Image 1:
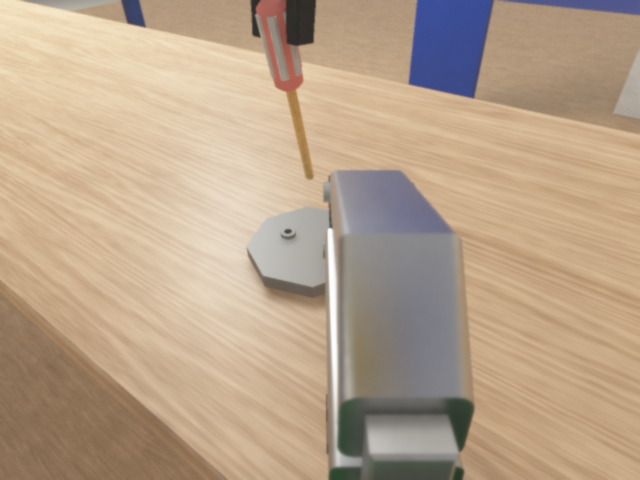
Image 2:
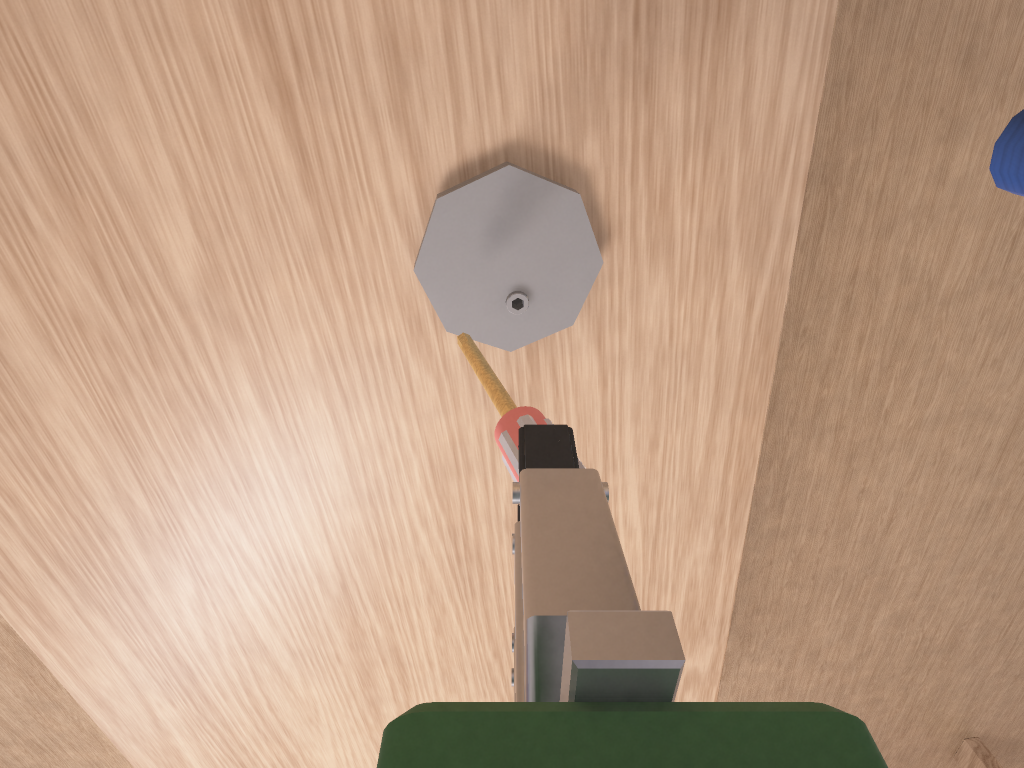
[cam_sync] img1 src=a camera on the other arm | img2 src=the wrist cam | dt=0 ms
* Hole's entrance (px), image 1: (288, 231)
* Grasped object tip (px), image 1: (310, 177)
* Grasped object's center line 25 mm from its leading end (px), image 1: (304, 151)
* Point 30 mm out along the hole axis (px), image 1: (285, 199)
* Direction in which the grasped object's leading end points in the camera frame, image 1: [0.15, 0.65, 0.75]
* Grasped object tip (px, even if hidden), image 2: (463, 338)
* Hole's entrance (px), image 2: (517, 304)
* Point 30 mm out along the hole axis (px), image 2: (525, 328)
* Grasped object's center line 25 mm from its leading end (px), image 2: (477, 361)
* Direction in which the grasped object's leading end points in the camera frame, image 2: [-0.31, -0.46, 0.83]
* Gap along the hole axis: 34.0 mm
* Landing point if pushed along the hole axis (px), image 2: (461, 310)
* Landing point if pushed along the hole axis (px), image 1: (311, 213)

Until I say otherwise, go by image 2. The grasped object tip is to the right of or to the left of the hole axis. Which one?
Left

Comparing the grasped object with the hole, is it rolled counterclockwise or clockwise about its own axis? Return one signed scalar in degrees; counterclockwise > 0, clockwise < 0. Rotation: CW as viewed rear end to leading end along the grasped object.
-1
